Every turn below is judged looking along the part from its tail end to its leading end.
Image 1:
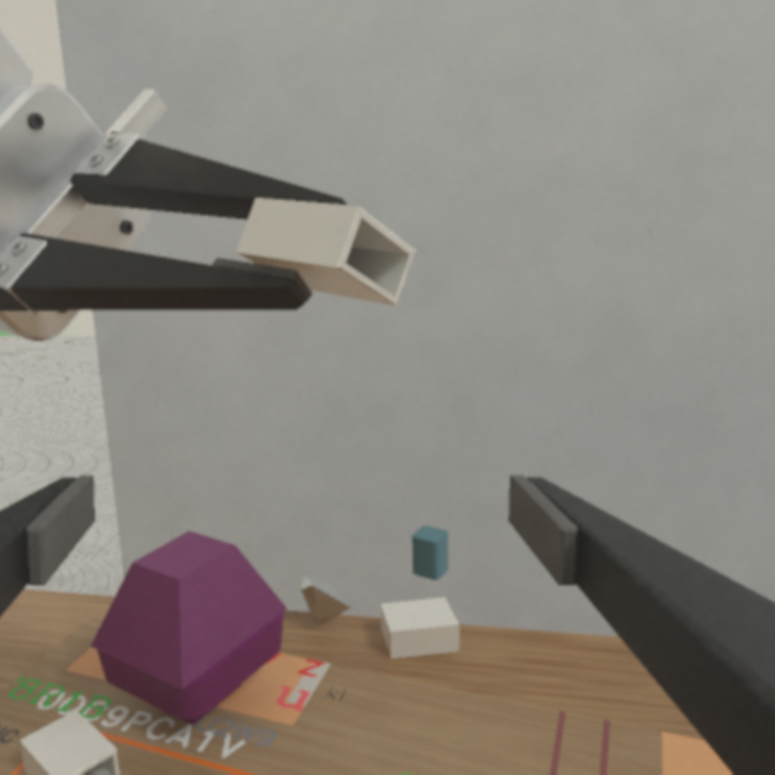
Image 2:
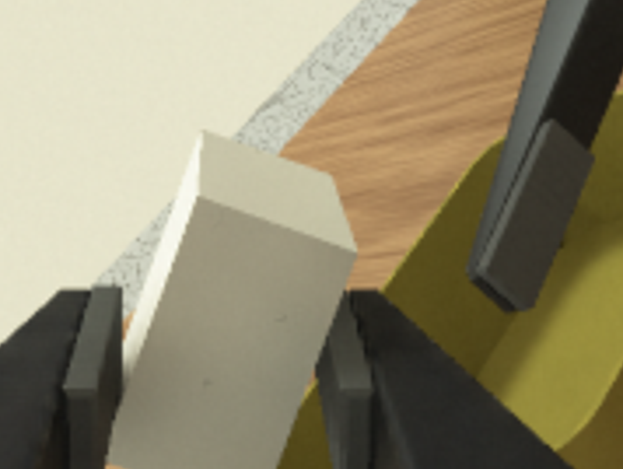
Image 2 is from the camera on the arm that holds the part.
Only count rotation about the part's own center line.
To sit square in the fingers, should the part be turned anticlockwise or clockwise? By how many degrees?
anticlockwise, 20°
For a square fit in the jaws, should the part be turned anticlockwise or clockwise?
anticlockwise
